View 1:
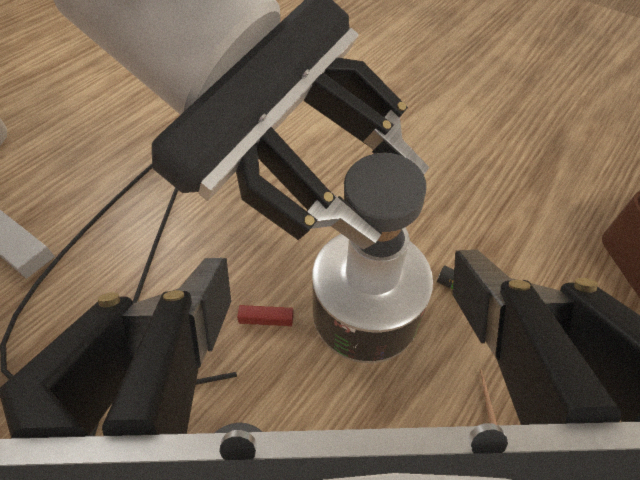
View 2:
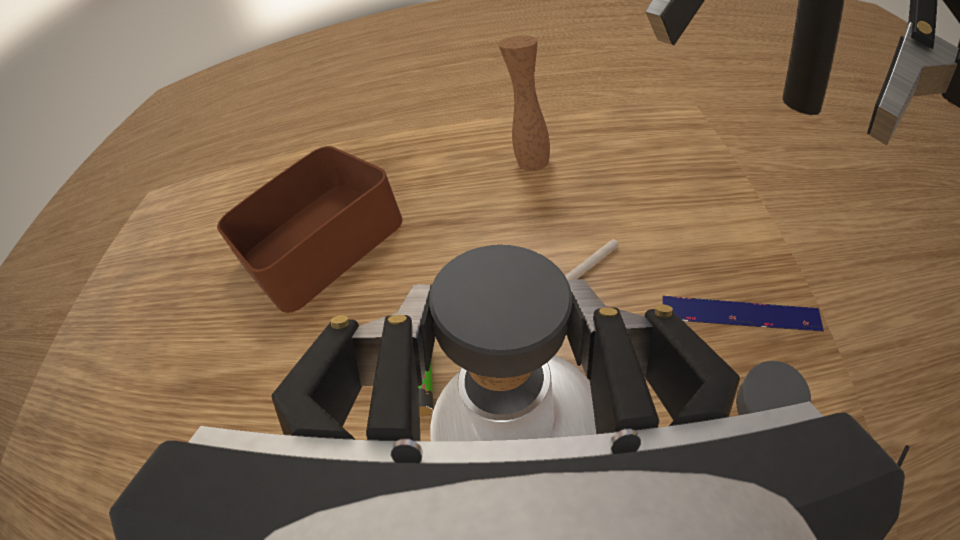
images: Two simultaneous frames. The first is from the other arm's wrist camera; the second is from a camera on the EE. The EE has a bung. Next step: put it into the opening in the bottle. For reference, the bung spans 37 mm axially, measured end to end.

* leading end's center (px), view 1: (381, 223)
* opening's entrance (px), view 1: (379, 236)
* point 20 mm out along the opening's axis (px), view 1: (383, 214)
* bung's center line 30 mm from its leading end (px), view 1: (384, 191)
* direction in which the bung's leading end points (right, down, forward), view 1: [0.07, 0.50, 0.87]
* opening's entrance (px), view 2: (503, 378)
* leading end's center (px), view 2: (500, 362)
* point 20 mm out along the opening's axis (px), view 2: (496, 349)
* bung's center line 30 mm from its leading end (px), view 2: (500, 308)
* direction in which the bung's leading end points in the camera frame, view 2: [0.03, 0.68, 0.73]
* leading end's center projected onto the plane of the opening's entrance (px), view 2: (504, 378)
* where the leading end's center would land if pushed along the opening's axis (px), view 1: (379, 236)
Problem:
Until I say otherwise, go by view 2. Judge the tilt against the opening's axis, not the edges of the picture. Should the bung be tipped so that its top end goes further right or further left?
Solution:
left
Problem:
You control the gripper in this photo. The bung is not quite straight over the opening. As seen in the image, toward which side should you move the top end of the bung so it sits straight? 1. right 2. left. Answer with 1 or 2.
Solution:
2
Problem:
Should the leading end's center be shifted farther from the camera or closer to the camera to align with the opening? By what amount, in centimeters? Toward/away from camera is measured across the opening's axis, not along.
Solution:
0.0 cm
